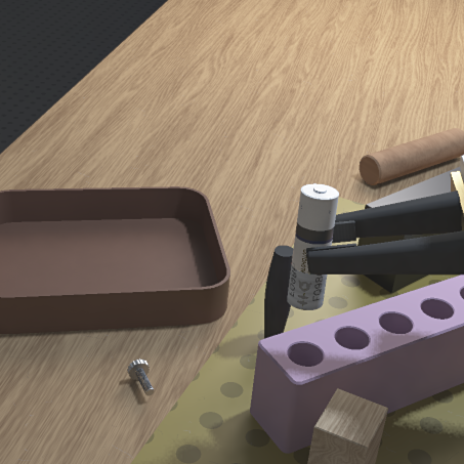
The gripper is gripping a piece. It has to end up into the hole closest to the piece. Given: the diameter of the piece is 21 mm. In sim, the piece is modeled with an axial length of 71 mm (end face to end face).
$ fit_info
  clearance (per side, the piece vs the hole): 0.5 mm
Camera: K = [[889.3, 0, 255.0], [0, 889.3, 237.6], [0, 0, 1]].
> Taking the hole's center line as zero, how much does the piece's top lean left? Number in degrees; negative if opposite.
1
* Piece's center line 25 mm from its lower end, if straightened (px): [310, 266]
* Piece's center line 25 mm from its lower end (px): [310, 263]
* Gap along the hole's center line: 38.7 mm
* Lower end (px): [304, 301]
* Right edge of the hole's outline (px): [323, 356]
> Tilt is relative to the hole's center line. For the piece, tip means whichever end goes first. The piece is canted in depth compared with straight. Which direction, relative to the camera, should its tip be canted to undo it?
Away from the camera
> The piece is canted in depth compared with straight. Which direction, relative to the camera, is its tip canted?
Toward the camera
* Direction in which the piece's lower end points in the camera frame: [-0.09, 0.89, 0.44]
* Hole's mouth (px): [305, 353]
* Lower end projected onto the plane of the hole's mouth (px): [296, 352]
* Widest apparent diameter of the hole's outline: 37 px
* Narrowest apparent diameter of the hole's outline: 23 px
